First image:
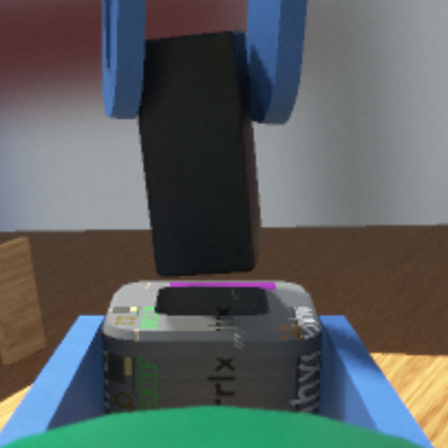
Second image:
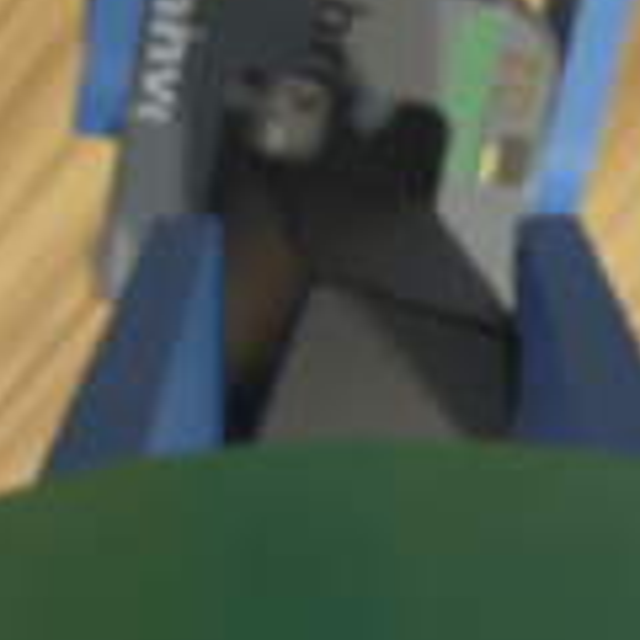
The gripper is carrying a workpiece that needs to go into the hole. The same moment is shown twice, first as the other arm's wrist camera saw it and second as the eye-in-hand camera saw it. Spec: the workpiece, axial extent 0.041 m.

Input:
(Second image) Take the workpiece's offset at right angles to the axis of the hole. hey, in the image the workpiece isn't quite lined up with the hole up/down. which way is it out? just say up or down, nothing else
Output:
down
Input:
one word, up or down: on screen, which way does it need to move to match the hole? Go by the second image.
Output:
up
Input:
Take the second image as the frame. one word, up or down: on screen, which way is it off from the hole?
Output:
down
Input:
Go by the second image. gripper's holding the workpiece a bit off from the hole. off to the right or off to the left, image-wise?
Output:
to the left
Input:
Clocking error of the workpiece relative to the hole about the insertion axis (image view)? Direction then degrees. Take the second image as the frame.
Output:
CW 8 deg
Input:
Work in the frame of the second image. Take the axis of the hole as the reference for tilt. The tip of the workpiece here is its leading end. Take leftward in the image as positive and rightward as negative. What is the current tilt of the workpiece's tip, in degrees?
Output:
6°
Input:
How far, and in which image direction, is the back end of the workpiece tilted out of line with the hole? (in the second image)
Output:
6° to the right
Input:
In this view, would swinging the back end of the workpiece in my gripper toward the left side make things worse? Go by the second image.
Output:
No
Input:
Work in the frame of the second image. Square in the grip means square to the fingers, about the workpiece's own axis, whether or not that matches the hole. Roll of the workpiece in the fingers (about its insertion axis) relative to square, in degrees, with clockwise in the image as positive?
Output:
20°
